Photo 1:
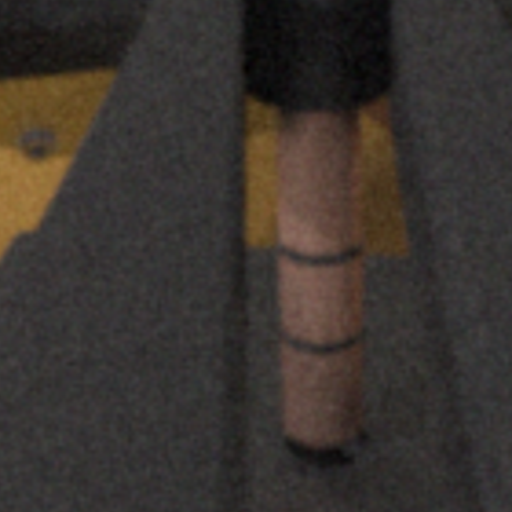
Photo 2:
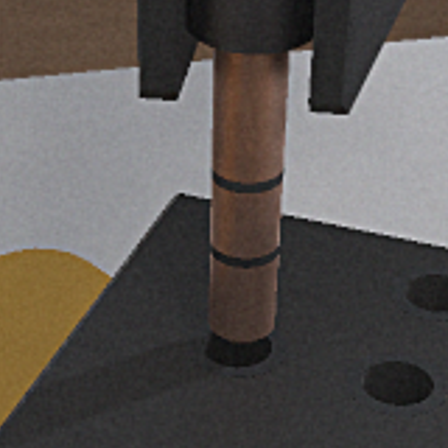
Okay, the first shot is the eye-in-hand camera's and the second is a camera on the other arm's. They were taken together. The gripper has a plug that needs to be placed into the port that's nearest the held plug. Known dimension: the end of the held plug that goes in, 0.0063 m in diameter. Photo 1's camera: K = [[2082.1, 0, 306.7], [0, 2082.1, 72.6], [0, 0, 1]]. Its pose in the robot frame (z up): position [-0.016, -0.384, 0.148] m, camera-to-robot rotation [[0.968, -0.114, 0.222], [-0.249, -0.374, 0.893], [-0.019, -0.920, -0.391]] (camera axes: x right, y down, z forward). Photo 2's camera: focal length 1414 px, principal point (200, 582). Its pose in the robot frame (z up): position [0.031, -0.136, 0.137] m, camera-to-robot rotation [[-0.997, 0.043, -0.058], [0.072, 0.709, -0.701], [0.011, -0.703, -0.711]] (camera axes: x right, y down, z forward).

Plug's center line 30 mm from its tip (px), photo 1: (318, 82)
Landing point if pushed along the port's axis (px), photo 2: (240, 342)
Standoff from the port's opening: 1 mm
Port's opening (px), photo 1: (327, 442)
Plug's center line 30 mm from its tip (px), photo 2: (252, 24)
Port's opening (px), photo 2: (236, 346)
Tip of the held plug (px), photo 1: (324, 432)
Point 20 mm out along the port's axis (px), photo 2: (243, 157)
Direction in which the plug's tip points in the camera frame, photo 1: [0.02, 0.92, 0.39]
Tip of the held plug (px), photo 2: (241, 330)
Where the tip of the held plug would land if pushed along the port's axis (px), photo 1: (324, 448)
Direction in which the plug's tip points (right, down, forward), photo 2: [-0.01, 0.70, 0.71]
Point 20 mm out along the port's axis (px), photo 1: (323, 217)
